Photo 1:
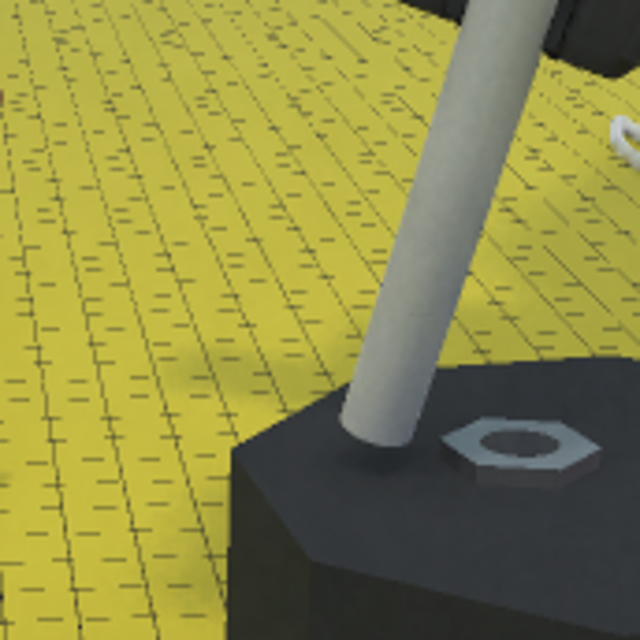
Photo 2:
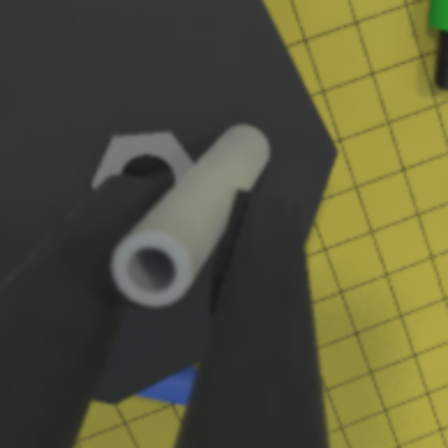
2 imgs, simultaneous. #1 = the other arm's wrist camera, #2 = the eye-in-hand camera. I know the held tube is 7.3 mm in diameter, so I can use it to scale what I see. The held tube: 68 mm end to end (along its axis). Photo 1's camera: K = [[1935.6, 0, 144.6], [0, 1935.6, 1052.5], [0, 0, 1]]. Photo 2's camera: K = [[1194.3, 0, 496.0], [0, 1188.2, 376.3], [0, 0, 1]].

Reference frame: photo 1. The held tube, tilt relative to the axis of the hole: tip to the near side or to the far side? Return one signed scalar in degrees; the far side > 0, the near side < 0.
7
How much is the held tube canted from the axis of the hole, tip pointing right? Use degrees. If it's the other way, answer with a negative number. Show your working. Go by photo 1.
Tip at (376, 426)
30 mm back along its center line: (477, 113)
If it were straight, that would be at (400, 89)
The difference has a component of 80.2 px right
At about 11.47 px/mm, that's 80.2 / 11.47 = 7.0 mm
Its tail end leans asin(7.0 / 30) = 13° that way, so its tip points left
=> -13
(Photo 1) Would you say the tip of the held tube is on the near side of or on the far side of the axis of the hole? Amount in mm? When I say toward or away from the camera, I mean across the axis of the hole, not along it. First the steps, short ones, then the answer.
Photo 1: tip at (376, 426), hole at (520, 443)
Photo 2: tip at (244, 150), hole at (148, 180)
Let g be the gap along the axis, d the offset away from photo 1's camera, and s the offset to the right in photo 1
s ≈ -14.2 mm
In photo 1 it looks 0.7 mm out along the axis: 0.95 g + 0.32 d + 0.01 s = 0.7
In photo 2 it looks -2.3 mm out along the axis: 0.29 g + 0.96 d - 0.04 s = -2.3
Solving: g = 2.1 mm, d = -3.6 mm
=> 3.6 mm to the near side
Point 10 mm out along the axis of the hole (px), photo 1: (532, 340)
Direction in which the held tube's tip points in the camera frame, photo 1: [-0.21, 0.68, 0.70]
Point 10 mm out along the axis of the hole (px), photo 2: (152, 201)
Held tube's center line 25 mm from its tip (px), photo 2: (219, 182)
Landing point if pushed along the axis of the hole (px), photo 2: (242, 146)
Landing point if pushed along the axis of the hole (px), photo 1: (374, 448)
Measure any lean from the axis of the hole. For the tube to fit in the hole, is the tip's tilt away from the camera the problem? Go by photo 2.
Yes
